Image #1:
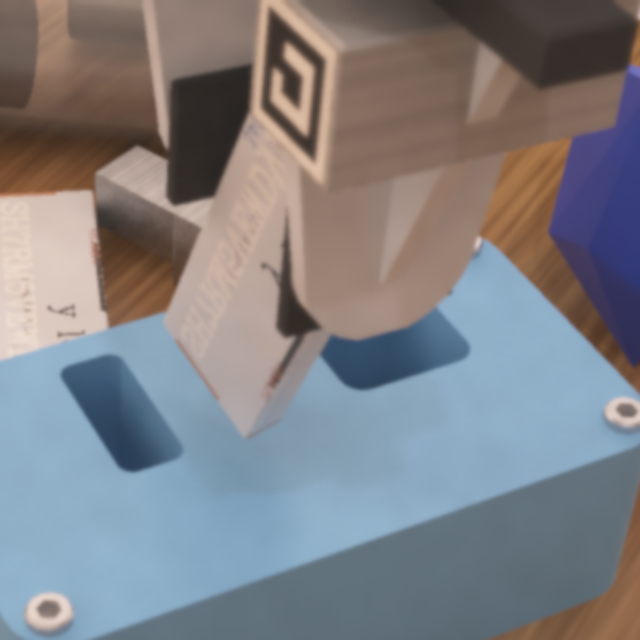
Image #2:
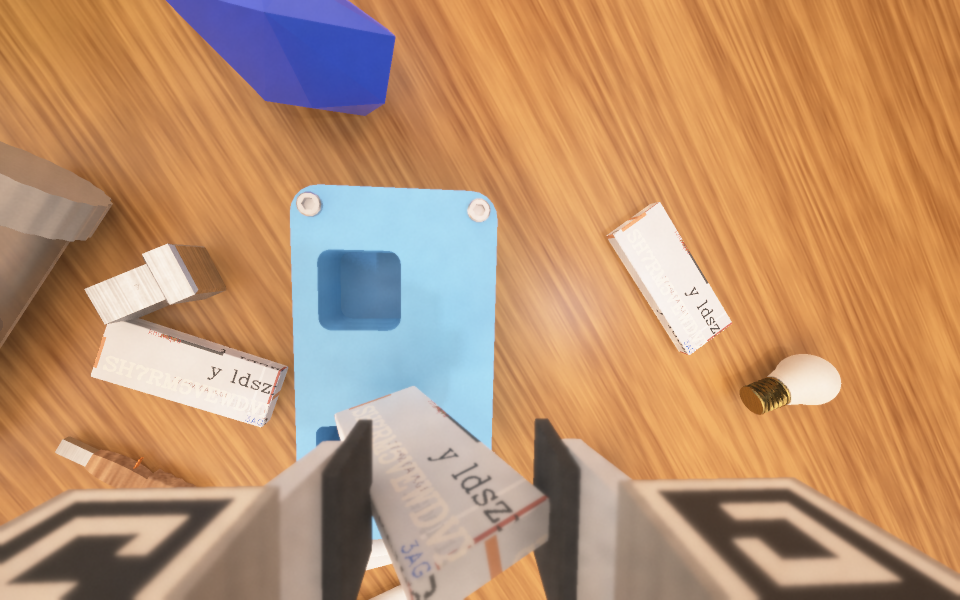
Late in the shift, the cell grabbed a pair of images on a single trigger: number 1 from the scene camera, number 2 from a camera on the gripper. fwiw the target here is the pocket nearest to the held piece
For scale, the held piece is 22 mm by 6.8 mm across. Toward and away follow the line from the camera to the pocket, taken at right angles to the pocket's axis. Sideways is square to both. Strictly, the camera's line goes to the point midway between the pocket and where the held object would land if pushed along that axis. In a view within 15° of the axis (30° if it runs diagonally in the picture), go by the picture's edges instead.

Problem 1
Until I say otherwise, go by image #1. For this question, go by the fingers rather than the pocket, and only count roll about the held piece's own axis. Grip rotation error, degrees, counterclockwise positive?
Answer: +11.2°
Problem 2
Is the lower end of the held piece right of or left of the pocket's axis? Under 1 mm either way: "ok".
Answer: right
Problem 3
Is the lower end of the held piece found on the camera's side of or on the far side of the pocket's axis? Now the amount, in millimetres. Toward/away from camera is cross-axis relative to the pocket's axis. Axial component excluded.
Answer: camera's side, 0.1 mm
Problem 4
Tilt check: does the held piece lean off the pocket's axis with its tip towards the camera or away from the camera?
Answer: away
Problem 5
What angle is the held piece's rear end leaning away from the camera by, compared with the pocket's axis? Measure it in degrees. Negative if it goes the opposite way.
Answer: -21.8
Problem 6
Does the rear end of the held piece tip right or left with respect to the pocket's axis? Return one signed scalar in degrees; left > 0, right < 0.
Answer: -10.6
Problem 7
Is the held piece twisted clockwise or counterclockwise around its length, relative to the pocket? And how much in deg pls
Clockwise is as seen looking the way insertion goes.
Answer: counterclockwise, 11.2°
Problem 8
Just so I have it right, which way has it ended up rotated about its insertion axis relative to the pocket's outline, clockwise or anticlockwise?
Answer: Anticlockwise
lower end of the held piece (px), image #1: (221, 371)
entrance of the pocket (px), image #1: (120, 411)
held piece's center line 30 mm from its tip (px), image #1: (270, 272)
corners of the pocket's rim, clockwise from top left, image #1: (55, 369), (117, 350), (189, 455), (124, 476)
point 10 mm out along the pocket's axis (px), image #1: (120, 361)
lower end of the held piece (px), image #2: (378, 409)
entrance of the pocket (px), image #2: (361, 442)
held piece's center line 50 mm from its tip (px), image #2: (465, 524)
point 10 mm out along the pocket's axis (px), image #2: (353, 460)
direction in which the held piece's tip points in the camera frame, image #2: [-0.50, -0.09, 0.86]
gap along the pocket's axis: 8.5 mm
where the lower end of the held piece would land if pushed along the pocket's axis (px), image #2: (383, 398)
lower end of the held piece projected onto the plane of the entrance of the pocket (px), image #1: (219, 413)
